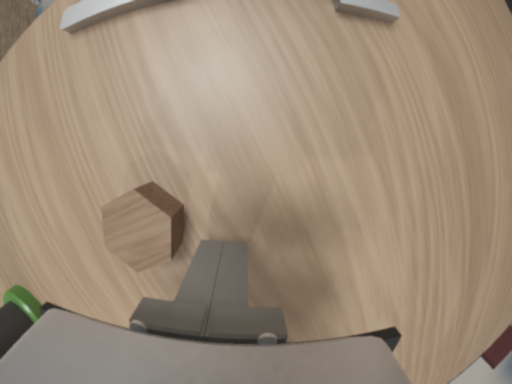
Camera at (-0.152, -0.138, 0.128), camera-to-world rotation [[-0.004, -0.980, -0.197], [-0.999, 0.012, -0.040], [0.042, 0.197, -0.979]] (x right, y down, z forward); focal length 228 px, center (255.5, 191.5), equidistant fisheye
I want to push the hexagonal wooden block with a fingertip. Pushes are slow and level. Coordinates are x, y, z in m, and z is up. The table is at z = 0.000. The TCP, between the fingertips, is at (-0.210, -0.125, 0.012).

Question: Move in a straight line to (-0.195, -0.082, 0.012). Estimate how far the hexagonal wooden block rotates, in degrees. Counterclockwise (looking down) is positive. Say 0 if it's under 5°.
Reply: 0
